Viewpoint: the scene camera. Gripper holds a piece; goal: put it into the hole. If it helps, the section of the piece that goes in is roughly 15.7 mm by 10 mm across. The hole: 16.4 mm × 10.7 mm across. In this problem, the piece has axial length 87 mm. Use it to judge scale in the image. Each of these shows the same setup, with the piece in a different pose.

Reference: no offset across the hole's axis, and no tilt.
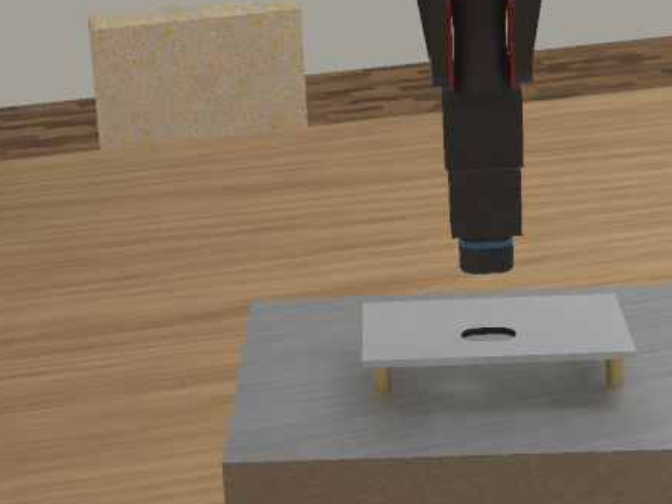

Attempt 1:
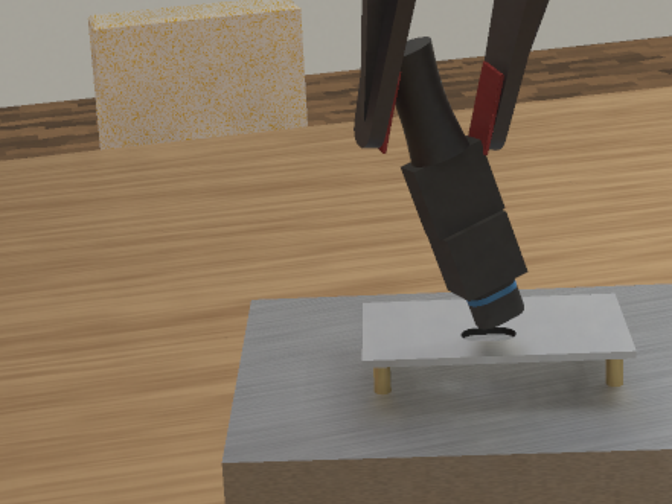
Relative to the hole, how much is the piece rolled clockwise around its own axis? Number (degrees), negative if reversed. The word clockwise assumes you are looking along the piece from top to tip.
-23
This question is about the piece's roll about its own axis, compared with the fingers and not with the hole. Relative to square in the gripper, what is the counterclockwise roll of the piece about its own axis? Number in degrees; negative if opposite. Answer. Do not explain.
-2
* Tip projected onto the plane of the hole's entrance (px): [501, 333]
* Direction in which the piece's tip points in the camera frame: [0.36, 0.89, 0.27]

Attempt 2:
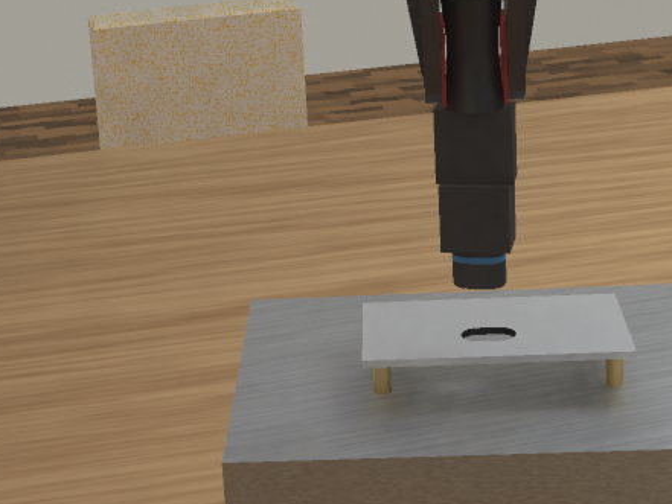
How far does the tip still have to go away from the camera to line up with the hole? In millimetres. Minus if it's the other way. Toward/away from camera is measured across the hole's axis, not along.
0.3
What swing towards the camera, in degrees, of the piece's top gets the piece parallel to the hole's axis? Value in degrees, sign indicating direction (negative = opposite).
0
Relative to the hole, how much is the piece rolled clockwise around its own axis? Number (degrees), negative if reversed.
11
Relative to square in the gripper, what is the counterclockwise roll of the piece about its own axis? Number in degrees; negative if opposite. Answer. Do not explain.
-11
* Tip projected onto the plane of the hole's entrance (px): [481, 334]
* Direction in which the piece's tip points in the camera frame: [0.07, 0.96, 0.29]

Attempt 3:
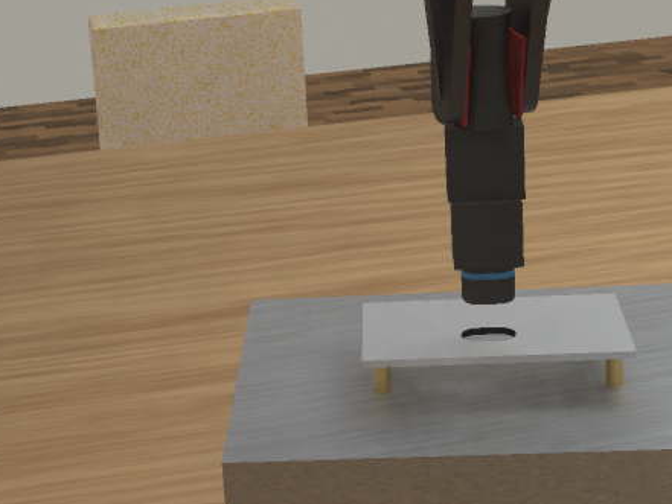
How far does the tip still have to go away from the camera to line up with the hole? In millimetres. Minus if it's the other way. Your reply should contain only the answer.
-2.7
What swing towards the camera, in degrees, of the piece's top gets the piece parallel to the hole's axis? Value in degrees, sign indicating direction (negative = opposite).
0
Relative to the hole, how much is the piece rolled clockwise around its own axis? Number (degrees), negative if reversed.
0
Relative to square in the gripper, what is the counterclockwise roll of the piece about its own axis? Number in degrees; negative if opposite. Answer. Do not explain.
-23
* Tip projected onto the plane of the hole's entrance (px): [489, 330]
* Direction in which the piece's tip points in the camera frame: [0.07, 0.96, 0.29]
